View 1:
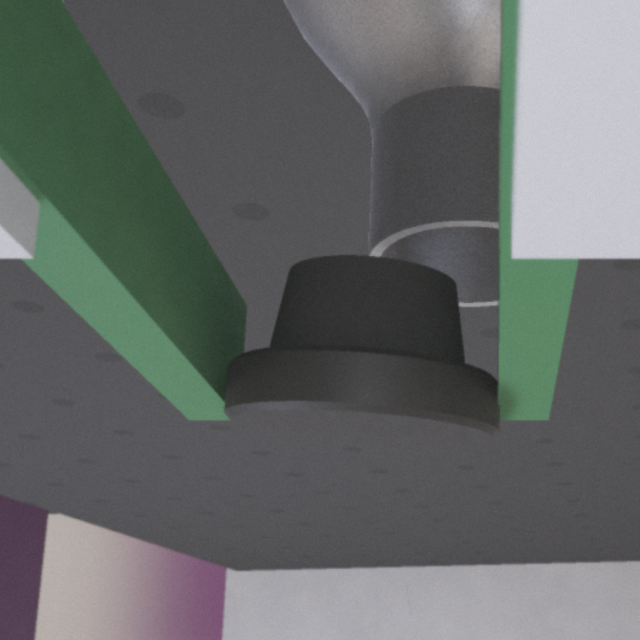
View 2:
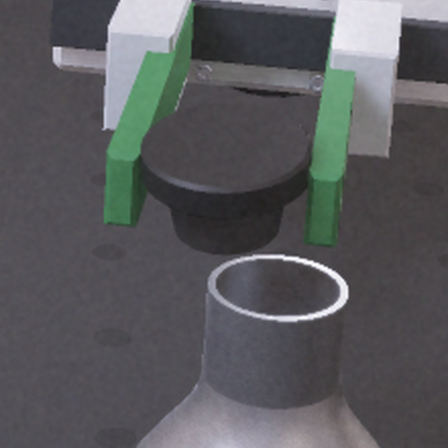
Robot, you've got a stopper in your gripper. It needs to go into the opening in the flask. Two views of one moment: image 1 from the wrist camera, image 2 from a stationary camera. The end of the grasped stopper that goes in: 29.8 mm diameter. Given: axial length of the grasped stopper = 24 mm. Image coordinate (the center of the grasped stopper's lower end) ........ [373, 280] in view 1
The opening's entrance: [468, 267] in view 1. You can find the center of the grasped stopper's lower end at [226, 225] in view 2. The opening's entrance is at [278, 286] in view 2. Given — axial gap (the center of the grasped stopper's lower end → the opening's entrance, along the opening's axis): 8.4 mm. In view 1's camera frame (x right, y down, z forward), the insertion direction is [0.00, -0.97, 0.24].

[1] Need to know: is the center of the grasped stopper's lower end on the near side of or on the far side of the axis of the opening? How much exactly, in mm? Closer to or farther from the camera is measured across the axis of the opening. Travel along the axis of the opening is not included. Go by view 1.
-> near side, 12.3 mm
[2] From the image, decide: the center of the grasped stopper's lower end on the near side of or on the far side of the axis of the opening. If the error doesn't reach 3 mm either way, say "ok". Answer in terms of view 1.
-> near side
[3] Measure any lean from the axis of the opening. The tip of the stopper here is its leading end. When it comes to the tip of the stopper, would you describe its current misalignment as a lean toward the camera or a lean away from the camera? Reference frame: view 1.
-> Toward
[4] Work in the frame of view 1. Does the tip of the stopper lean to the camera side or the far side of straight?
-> It leans to the camera side, by 8°.
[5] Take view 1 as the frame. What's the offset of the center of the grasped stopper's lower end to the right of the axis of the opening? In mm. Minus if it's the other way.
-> -15.4
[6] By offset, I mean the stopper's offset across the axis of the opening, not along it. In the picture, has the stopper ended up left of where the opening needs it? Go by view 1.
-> Yes
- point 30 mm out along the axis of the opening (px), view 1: [467, 437]
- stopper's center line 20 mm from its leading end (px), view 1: [365, 407]
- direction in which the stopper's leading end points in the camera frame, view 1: [0.05, -0.99, 0.10]
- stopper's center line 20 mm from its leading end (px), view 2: [226, 156]
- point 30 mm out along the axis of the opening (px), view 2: [287, 173]
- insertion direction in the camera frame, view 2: [-0.06, 0.94, 0.33]
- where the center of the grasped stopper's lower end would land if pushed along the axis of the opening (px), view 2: [224, 256]
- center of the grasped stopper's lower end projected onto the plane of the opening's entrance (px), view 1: [375, 231]
